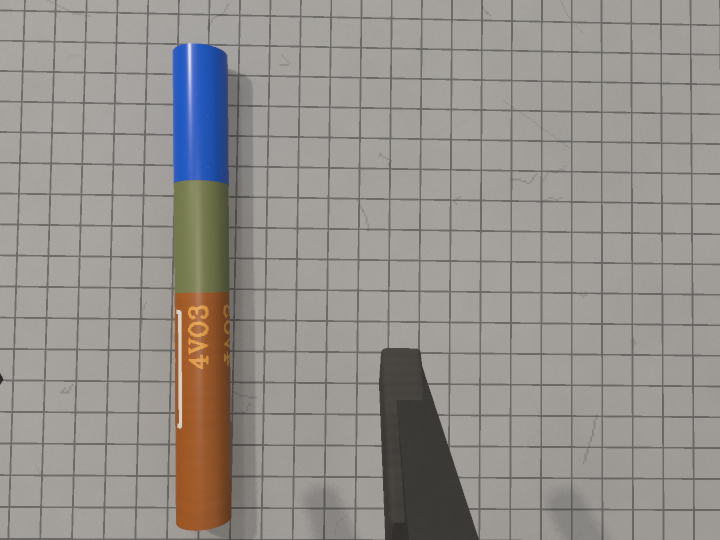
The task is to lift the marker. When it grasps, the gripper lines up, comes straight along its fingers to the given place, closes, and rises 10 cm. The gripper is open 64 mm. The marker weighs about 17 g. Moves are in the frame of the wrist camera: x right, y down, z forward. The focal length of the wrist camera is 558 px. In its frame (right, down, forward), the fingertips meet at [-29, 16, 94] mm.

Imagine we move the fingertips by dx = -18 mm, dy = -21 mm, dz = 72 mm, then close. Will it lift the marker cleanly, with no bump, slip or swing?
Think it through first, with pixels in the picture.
Open fingertips: [92, 248] and [309, 252]
Their height above the table: 12 mm
Way in: clear.
The fingers overlap it by 8 mm from their tips.
Width at the pads: 15 mm
Once gripped, the pads press on it about 15° from head-on.
Weight: about 17 g
Center of mass: [202, 282]
The pads can hold that.
Answer: Yes

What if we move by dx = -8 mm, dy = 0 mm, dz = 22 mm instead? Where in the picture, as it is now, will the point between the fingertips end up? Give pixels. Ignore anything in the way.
[181, 345]

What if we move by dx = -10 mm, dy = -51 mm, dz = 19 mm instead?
[166, 95]
